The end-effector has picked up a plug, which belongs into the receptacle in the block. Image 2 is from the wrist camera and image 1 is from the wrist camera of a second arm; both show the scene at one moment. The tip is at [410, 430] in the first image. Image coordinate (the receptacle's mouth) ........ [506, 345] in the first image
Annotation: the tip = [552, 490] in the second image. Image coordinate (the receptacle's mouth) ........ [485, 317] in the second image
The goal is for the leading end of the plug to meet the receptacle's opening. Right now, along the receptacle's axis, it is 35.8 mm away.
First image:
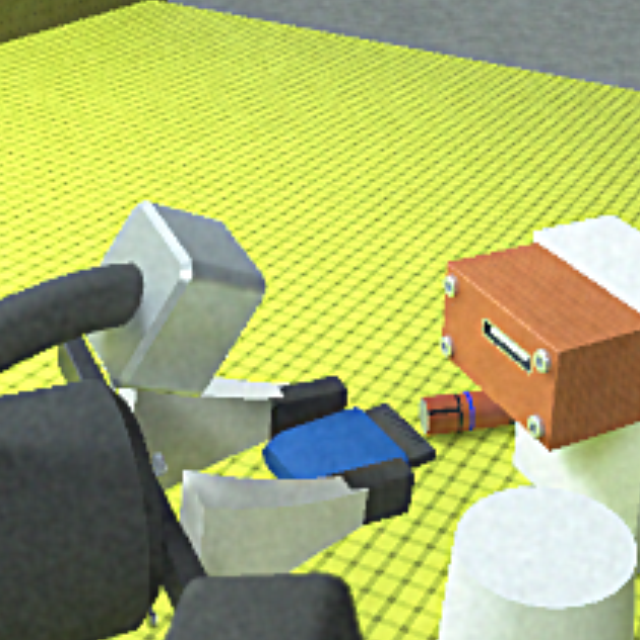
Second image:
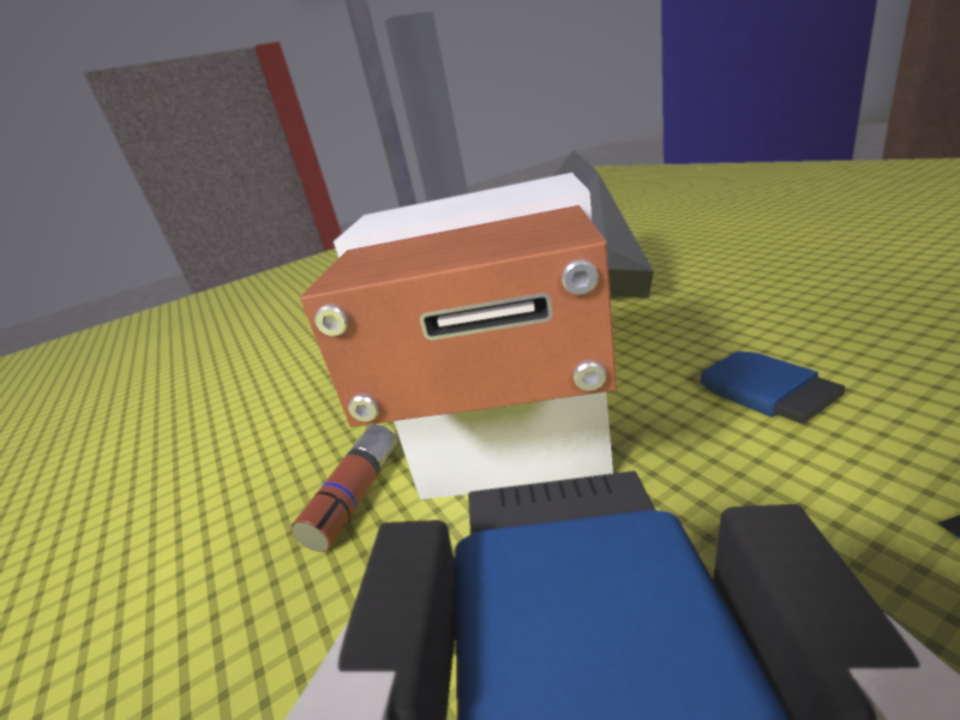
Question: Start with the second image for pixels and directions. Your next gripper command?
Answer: Swing the plug's rear end 5° to the left, pivoting on its tip. Roll it 4° anticlockwise, as seen from its rear end. Shift the plug 9.8 mm to the left and 12.4 mm toward the viewer. Then slide it straight in.
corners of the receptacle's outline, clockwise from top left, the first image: [484, 319], [531, 358], [529, 372], [483, 332]
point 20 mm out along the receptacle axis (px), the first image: [447, 361]
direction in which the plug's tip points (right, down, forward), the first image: [0.78, -0.18, 0.59]
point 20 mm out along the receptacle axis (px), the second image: [482, 366]
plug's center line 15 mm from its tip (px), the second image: [576, 579]
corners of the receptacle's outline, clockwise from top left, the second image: [422, 316], [546, 296], [549, 317], [428, 337]
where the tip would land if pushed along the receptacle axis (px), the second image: [535, 369]
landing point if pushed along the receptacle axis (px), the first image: [518, 398]
